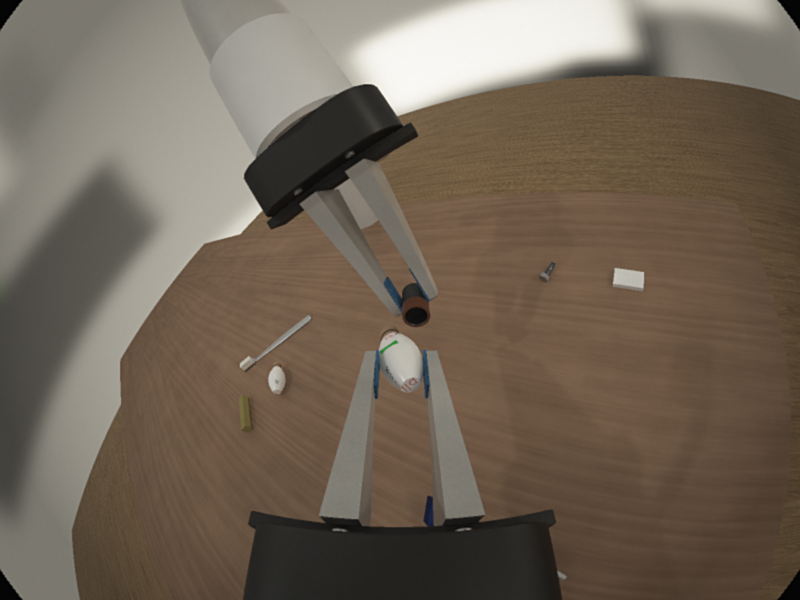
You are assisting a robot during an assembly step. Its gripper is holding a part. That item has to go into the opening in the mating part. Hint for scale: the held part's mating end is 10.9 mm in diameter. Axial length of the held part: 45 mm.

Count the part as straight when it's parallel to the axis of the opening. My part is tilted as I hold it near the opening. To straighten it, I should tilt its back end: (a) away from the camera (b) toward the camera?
a
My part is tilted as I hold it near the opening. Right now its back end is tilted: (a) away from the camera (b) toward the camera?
b
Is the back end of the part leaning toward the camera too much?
Yes
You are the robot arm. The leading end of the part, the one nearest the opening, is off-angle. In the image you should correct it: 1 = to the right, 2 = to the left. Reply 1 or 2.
1
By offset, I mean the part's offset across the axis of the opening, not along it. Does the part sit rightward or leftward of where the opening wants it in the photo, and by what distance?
Leftward, 16 mm
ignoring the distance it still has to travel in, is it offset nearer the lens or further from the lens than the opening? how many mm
further from the lens, 10 mm
